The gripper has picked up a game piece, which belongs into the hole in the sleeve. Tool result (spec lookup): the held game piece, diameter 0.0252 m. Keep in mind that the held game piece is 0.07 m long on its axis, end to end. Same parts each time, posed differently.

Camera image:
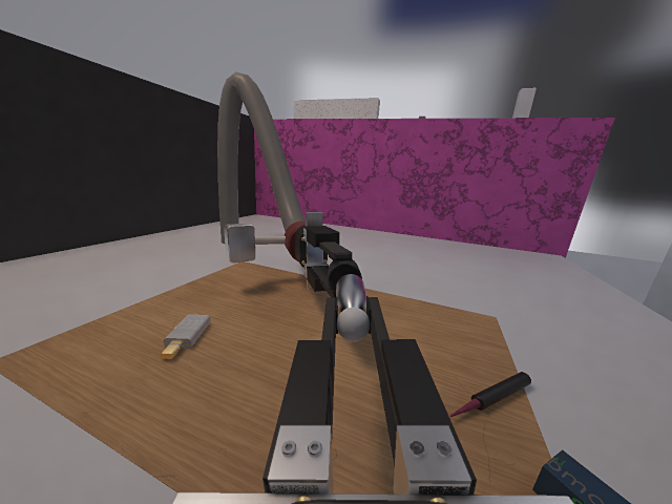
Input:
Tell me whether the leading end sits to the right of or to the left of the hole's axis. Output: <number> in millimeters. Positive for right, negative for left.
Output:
3.5
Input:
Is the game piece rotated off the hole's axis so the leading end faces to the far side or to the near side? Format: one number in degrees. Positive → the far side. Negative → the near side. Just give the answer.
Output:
-4
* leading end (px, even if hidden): (350, 287)

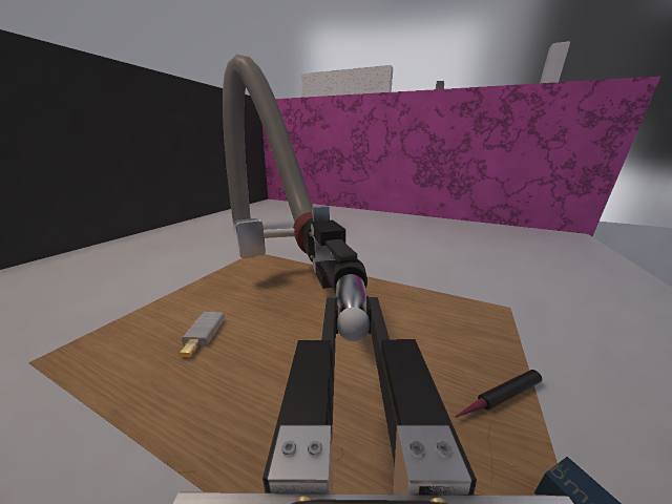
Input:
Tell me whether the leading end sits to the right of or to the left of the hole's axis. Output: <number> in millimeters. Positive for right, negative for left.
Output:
-0.3
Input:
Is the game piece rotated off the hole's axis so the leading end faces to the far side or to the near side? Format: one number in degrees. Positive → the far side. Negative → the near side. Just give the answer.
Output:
0
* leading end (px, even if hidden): (350, 287)
